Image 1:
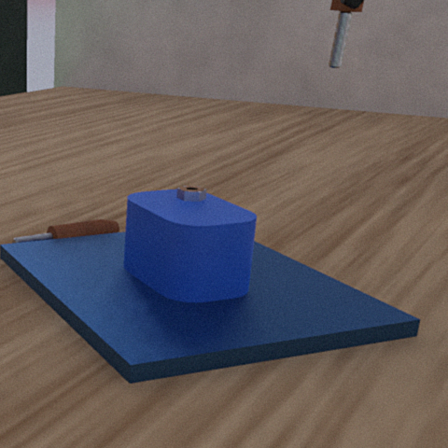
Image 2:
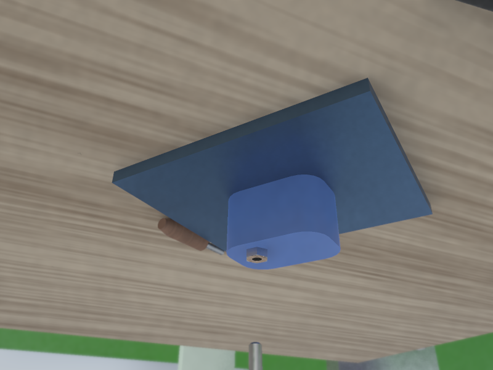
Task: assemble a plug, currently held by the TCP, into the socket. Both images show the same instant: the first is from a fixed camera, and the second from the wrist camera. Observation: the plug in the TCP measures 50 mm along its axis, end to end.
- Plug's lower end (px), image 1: [334, 67]
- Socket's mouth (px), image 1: [192, 188]
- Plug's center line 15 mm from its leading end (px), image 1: [343, 20]
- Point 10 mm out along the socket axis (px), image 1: [194, 161]
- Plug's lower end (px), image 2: [255, 343]
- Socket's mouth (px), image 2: [256, 259]
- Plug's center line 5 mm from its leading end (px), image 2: [255, 360]
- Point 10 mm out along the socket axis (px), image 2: [256, 281]
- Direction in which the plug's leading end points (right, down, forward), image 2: [0.00, -0.83, 0.56]
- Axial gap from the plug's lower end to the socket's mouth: 43.4 mm
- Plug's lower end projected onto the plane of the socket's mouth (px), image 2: [255, 214]
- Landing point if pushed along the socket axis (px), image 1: [316, 193]
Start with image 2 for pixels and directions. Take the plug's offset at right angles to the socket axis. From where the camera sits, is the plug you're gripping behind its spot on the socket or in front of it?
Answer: In front
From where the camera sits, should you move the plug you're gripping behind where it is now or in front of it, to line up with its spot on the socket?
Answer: Behind
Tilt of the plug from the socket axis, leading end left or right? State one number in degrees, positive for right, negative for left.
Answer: -1
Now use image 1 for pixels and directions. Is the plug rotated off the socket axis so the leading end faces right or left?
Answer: Left
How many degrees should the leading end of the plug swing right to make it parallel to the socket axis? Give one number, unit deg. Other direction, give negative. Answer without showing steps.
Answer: 3
